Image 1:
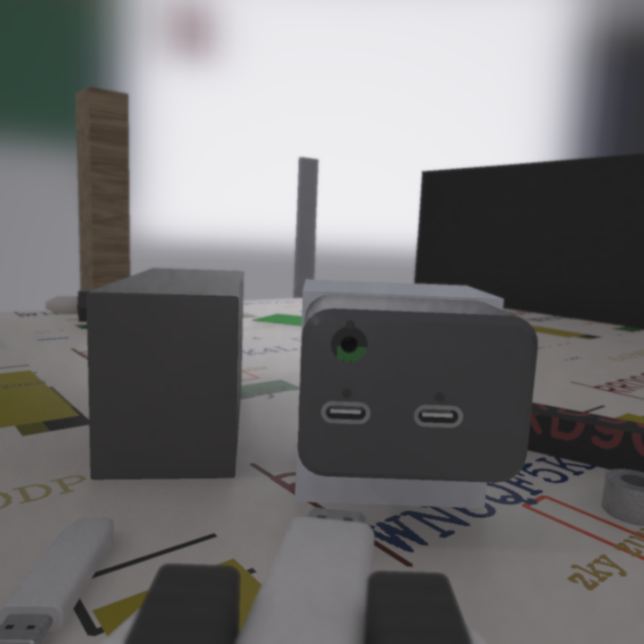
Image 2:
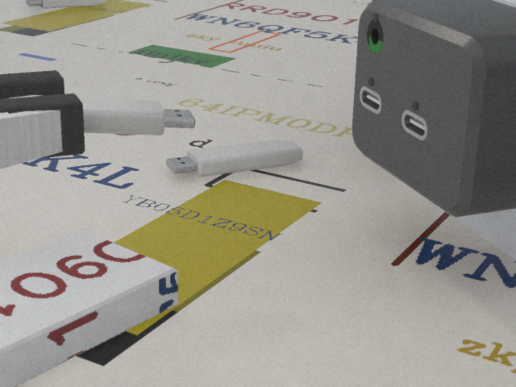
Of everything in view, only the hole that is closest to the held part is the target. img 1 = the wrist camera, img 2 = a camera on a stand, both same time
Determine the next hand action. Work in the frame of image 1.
Swing the held part's tail end 7.4 degrees right and 6.4 degrees away from the camera, pivoting on its tip. Shift the held part 4 mm right and 1 mm toward the camera. Then slide it straight in.

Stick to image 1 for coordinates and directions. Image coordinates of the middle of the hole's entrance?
(345, 412)

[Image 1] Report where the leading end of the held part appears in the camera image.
(337, 517)

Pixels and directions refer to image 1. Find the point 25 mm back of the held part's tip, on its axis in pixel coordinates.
(310, 617)

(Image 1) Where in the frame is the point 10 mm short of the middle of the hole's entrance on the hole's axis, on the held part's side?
(348, 428)

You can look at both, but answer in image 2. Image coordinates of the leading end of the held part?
(192, 119)

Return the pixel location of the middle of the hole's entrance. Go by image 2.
(370, 99)

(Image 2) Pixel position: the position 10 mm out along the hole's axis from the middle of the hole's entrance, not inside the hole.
(332, 103)

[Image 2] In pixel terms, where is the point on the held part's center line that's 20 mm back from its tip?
(102, 115)

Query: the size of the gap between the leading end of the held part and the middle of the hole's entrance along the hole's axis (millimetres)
43 mm

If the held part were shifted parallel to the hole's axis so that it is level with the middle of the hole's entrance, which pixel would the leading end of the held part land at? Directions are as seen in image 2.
(363, 103)

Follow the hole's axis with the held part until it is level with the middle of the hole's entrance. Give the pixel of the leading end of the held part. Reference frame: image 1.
(330, 419)
